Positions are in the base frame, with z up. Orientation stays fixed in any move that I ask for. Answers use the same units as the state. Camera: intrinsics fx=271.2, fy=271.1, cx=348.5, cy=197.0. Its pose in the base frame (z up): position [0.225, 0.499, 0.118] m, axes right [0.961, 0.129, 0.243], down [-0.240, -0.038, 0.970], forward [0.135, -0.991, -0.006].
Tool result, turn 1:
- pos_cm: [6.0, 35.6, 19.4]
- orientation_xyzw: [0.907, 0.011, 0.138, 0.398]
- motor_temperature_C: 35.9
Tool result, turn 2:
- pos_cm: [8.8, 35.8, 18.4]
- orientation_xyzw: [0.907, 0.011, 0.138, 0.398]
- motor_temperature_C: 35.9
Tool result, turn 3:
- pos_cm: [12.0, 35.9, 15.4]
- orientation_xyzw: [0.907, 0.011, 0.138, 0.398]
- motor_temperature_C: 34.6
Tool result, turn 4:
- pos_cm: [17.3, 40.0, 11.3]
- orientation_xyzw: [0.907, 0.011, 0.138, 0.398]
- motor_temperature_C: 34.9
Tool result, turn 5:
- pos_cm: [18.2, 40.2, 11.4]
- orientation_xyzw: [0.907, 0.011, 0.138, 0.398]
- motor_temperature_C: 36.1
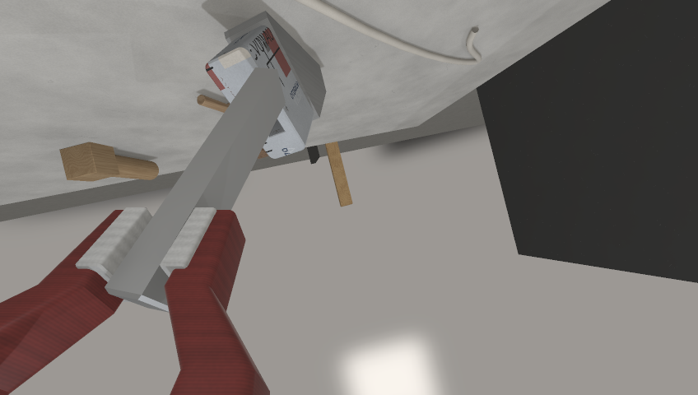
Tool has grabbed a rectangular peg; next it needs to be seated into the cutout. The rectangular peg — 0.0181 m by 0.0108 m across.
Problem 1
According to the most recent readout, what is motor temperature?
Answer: 36.1 C
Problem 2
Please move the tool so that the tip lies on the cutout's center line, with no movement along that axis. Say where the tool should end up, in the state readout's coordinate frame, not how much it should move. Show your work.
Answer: Now at [18.2, 40.2, 11.4]
Move by [-1.1, -2.0, 1.5]
x: 18.2 - 1.1 = 17.1
y: 40.2 - 2.0 = 38.2
z: 11.4 + 1.5 = 12.9
Answer: [17.1, 38.2, 12.9]
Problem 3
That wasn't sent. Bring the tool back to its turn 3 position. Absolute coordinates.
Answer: [12.0, 35.9, 15.4]
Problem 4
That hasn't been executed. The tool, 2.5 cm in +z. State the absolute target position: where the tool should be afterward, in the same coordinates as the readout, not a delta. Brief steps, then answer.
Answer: Now at [18.2, 40.2, 11.4]
Move by [0.0, 0.0, 2.5]
x: 18.2 + 0.0 = 18.2
y: 40.2 + 0.0 = 40.2
z: 11.4 + 2.5 = 13.9
Answer: [18.2, 40.2, 13.9]
